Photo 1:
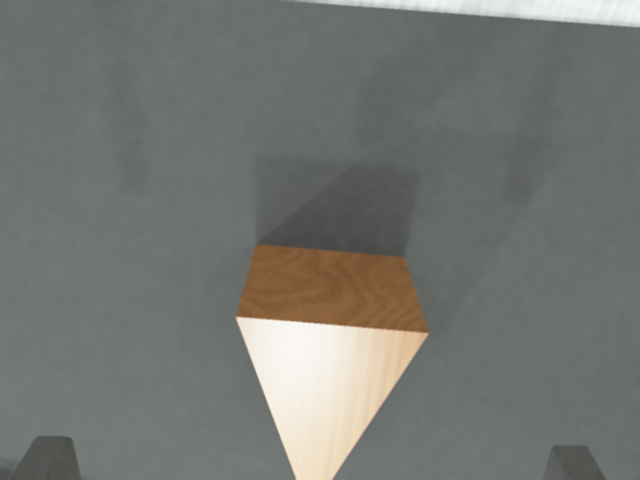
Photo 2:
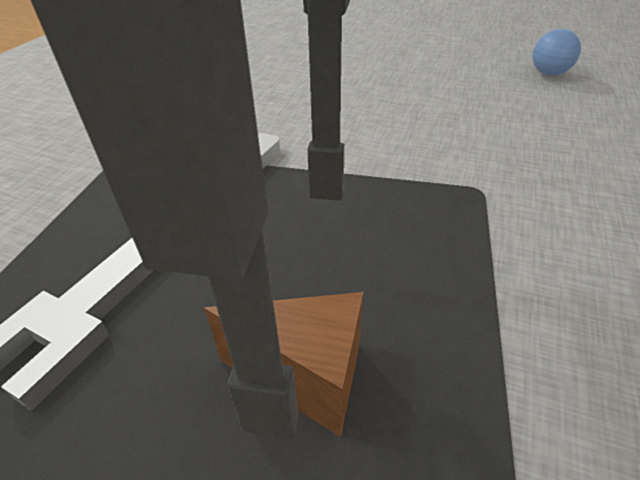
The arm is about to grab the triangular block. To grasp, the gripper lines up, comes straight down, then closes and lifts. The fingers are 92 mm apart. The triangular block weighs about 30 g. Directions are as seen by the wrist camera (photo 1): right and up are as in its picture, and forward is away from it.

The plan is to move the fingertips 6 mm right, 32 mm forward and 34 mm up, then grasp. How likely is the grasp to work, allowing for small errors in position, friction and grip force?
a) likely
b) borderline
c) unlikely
a

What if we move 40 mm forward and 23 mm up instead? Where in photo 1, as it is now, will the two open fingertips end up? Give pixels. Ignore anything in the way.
(145, 314) and (482, 321)
